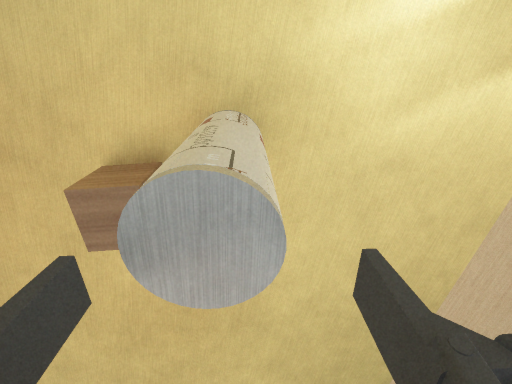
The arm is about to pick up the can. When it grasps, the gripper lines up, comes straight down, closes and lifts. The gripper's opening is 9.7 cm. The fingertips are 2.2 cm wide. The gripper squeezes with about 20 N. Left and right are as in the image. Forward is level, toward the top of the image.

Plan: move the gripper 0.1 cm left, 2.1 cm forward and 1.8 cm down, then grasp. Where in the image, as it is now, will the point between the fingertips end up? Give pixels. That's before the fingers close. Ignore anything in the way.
(220, 202)

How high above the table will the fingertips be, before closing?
11.2 cm

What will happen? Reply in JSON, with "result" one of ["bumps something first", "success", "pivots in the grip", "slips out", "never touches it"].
{"result": "success"}
